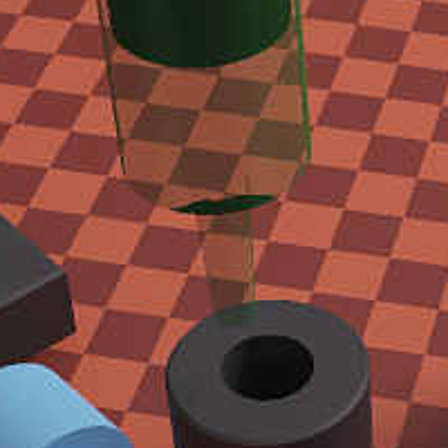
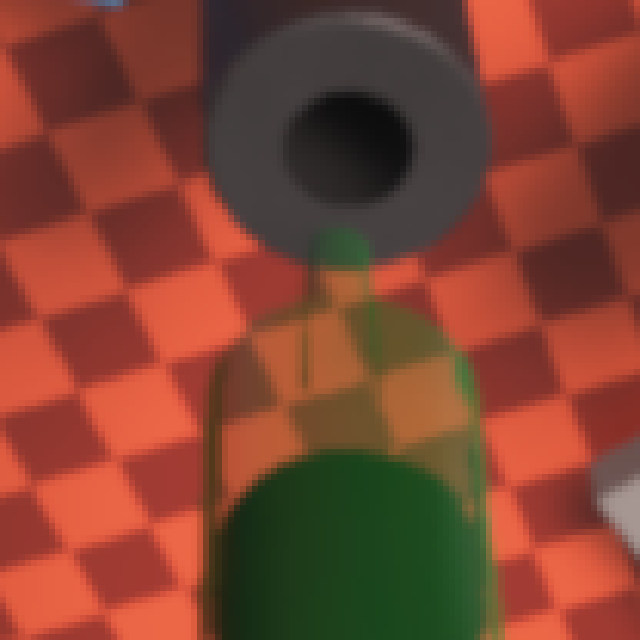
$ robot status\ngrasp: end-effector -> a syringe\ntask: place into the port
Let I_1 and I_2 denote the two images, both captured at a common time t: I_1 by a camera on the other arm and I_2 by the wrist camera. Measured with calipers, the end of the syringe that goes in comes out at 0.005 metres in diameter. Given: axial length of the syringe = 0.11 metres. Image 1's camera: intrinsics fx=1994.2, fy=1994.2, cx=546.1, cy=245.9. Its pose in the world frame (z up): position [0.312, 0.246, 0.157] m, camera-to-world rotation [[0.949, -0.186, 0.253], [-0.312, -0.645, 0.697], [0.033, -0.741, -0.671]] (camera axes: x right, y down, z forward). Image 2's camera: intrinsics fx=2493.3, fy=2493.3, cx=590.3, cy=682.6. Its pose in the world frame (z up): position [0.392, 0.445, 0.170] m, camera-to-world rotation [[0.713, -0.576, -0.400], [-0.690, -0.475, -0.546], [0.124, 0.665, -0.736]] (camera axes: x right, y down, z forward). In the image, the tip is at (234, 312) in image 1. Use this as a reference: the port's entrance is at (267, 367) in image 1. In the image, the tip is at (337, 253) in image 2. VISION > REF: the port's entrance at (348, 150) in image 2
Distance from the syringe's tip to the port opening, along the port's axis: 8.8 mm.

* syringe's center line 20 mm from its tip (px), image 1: (215, 141)
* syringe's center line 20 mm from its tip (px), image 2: (343, 426)
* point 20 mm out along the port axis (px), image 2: (365, 313)
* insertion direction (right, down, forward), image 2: [-0.12, -0.67, 0.74]
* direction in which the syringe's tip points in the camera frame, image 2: [-0.09, -0.65, 0.76]
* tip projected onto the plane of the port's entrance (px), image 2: (331, 184)
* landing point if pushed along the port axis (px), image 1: (241, 378)
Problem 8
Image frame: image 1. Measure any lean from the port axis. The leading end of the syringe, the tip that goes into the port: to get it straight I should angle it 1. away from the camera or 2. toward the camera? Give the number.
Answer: 1
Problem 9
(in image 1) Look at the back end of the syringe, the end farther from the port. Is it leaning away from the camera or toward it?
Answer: Away
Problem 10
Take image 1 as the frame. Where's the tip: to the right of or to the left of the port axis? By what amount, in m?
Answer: left, 0.003 m
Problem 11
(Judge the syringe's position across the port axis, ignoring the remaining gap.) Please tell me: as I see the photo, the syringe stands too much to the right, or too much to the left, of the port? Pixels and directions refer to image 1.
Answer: Too much to the left
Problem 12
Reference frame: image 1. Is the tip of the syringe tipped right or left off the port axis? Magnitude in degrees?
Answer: right, 1°
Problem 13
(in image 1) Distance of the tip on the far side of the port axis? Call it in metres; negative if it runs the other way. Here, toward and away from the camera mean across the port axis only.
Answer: -0.001
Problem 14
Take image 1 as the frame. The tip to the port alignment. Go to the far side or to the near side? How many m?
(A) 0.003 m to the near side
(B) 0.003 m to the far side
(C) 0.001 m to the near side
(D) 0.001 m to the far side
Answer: D
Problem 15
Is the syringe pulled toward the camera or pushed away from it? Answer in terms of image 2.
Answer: pushed
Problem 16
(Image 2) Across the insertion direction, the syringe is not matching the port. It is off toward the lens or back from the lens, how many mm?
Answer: Back from the lens, 3 mm.
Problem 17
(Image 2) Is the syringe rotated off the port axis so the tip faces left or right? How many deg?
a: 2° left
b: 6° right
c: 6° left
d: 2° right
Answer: d
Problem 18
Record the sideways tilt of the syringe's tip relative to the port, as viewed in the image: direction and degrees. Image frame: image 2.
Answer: Right, 2°
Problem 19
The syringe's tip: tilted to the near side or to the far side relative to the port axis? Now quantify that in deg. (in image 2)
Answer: far side, 1°
